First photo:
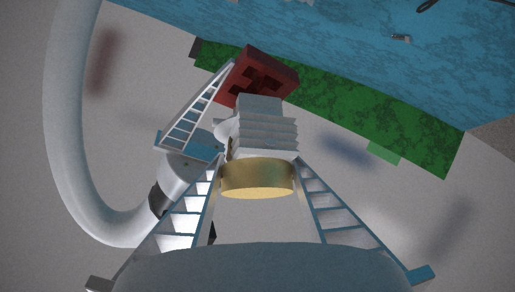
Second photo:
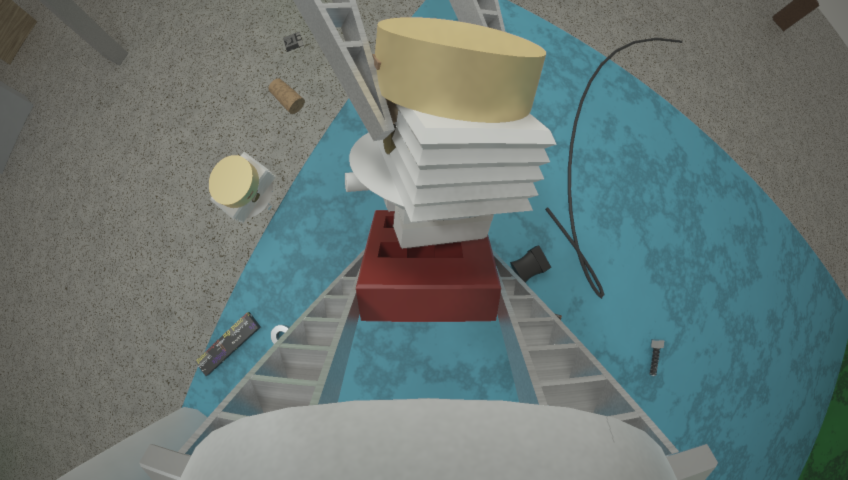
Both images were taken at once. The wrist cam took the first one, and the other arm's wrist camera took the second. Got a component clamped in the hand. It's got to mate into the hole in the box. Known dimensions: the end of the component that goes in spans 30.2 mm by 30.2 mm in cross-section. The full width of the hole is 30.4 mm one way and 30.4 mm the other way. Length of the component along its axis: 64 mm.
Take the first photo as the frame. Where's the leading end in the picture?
[254, 105]
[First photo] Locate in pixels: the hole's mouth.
[255, 87]
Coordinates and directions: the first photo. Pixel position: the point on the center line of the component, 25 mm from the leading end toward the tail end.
[255, 136]
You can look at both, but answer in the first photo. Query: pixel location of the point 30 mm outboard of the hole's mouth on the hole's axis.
[254, 118]
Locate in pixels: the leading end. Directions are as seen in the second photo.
[431, 216]
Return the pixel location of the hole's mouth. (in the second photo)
[420, 234]
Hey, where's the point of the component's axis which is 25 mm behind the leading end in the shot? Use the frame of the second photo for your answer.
[441, 154]
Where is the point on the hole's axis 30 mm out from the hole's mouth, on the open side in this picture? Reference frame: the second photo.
[420, 161]
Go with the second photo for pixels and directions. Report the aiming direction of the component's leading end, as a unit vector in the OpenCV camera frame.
[-0.13, 0.74, 0.66]
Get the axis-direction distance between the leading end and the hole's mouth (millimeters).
11.6
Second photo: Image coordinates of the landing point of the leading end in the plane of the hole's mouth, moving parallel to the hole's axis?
[430, 243]
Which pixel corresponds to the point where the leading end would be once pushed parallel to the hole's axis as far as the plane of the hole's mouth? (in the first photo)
[254, 94]
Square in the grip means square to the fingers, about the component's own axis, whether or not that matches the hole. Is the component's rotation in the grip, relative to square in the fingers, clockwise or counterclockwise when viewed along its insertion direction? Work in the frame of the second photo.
Clockwise
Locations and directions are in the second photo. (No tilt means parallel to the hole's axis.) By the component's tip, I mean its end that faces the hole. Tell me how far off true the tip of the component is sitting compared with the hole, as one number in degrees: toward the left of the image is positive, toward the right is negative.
7°
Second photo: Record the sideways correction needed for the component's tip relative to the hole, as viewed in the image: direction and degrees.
Right, 7°
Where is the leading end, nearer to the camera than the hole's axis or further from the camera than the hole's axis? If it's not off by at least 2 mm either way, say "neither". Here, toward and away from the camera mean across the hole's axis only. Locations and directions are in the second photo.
nearer
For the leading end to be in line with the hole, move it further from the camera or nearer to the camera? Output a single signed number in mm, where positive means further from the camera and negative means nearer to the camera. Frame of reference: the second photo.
+6.1
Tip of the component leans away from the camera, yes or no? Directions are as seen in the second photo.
Yes
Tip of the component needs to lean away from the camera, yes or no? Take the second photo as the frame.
No
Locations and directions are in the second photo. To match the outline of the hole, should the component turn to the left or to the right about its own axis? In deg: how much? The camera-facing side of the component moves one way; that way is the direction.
18° left
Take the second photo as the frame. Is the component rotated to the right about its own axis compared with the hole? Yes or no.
yes
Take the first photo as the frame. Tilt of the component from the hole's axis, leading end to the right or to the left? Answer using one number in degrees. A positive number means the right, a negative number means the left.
-1
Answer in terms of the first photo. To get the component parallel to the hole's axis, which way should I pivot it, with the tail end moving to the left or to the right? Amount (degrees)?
1° left
